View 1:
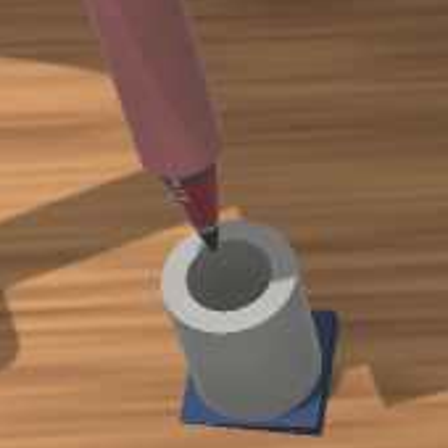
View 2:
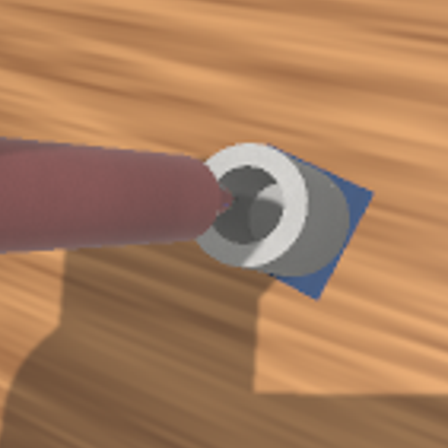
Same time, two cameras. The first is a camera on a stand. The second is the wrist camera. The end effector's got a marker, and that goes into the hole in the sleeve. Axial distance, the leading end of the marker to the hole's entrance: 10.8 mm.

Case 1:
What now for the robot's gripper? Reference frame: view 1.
Swing the marker's tail end 7° nearer to the camera, pivoting on its leading end. Shift the marker 1 mm to the right. Then push it straight in.
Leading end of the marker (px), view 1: [213, 248]
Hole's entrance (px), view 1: [228, 275]
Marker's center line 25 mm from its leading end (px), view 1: [187, 165]
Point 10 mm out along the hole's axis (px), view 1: [220, 248]
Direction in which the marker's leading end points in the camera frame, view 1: [0.15, 0.65, 0.74]
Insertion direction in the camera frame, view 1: [0.12, 0.57, 0.82]
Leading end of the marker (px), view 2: [234, 199]
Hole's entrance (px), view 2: [245, 204]
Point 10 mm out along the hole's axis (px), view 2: [229, 199]
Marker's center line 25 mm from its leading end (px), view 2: [190, 198]
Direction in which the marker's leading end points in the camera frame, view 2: [0.56, 0.00, 0.83]
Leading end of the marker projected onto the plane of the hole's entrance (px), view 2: [250, 204]
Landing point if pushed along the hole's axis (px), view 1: [223, 277]
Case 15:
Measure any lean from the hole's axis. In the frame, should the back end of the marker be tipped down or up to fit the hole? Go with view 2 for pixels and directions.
up
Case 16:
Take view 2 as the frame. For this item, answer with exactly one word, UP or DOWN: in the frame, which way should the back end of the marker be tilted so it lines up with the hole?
UP
